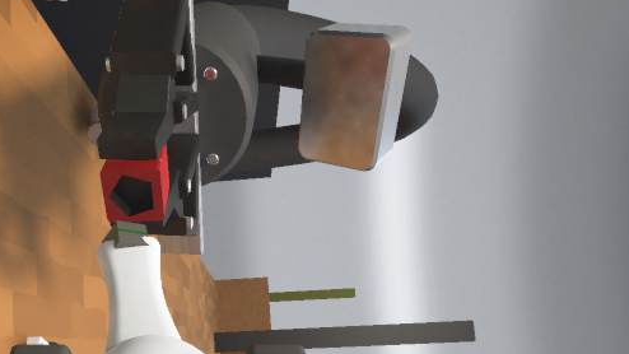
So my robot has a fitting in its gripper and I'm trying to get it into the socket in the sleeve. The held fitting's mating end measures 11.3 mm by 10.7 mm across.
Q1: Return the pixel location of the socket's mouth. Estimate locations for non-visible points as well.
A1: (132, 196)

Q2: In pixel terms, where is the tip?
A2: (126, 237)

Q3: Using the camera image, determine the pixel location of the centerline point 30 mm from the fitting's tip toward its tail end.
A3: (140, 329)

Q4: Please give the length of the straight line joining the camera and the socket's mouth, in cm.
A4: 14.2 cm

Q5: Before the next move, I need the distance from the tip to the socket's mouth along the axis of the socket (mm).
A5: 24.6 mm

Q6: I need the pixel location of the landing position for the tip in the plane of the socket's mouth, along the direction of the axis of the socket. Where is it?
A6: (138, 194)

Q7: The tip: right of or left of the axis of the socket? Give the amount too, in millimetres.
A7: right, 1.4 mm

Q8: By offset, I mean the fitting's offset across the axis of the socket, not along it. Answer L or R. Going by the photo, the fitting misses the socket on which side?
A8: R

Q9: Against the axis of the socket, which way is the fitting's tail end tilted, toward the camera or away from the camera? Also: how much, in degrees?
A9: away, 3°

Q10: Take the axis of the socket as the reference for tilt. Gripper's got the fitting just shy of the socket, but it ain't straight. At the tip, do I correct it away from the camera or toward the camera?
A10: Away

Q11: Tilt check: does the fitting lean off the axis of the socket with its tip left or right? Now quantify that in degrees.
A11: left, 14°

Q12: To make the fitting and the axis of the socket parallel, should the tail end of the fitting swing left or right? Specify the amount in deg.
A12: left, 14°

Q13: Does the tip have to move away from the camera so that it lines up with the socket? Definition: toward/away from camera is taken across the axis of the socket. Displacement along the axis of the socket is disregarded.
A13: yes

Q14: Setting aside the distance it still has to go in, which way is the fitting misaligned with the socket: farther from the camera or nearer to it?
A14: Nearer
